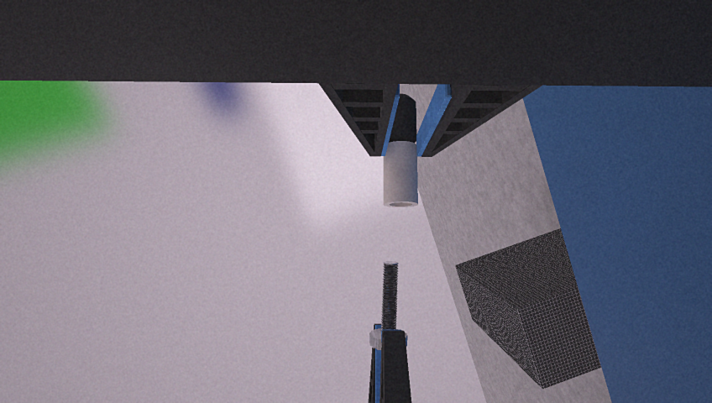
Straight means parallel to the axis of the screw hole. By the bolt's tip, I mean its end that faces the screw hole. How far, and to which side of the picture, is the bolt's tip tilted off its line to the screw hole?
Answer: 2° to the right
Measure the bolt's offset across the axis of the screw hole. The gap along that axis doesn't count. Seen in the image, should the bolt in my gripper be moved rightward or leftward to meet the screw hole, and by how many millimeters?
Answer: Rightward, 3.1 mm
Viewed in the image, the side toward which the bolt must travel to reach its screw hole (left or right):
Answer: Right
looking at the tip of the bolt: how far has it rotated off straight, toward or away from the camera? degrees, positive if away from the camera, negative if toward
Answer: -11°
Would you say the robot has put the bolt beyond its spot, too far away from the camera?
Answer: Yes
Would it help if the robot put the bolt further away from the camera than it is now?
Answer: No
